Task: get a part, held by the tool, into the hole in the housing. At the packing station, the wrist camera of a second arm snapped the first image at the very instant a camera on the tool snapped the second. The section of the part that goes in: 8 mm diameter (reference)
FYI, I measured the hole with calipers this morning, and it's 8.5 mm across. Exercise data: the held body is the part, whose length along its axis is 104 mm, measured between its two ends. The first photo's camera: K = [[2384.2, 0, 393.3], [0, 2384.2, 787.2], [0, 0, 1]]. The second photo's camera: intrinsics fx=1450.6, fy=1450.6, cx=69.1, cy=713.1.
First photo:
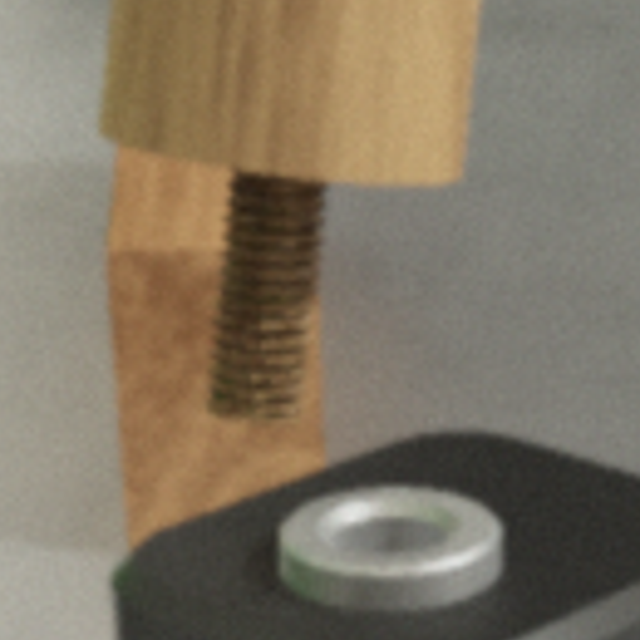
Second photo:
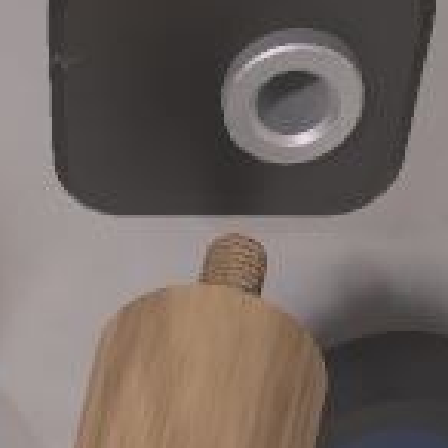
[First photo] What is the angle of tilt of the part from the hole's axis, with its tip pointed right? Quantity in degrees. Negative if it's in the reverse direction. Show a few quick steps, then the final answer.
Tip at [254, 414]
30 mm back along its center line: [295, 11]
If it were straight, that would be at [234, 14]
The difference has a component of 60.8 px right
At about 13.87 px/mm, that's 60.8 / 13.87 = 4.4 mm
Its back end leans asin(4.4 / 30) = 8° that way, so its tip points left
Answer: -8
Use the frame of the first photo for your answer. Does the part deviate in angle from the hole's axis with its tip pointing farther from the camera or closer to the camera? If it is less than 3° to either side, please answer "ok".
closer
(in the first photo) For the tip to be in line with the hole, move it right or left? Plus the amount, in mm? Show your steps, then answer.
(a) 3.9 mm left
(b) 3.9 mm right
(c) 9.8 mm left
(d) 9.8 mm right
Tip at [254, 414], hole at [389, 526]
Gap along the axis ≈ 2.5 mm
Pushed straight in, it lands at [255, 445]
Its miss has a component of 130.6 px left
Scale that way ≈ 13.39 px/mm
Offset = 130.6 / 13.39 = 9.8 mm
Answer: d
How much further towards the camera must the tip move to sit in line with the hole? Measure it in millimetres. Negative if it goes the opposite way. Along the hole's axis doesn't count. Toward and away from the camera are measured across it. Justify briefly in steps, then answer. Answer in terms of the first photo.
The first photo: tip at [254, 414], hole at [389, 526]
The second photo: tip at [236, 257], hole at [293, 108]
Let g be the gap along the axis, d the offset away from the first photo's camera, and s the offset to the right in the first photo
s ≈ -9.8 mm
In the first photo it looks 8.8 mm out along the axis: 0.93 g + 0.38 d + 0.01 s = 8.8
In the second photo it looks -8.2 mm across the axis (right is positive): -0.8 d - 0.6 s = -8.2
Solving: g = 2.4 mm, d = 17.6 mm
Answer: 17.6
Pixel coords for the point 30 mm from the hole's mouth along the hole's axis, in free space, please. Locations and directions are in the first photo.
[380, 99]
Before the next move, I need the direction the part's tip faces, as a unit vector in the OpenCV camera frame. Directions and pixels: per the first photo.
[-0.12, 0.92, 0.36]
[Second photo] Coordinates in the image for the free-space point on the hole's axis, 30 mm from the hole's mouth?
[307, 302]
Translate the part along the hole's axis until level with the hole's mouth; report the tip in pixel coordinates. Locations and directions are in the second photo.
[236, 243]
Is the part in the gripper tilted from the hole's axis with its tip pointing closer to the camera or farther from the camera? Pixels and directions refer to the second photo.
farther
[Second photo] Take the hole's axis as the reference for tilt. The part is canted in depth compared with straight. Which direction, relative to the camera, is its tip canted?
Away from the camera
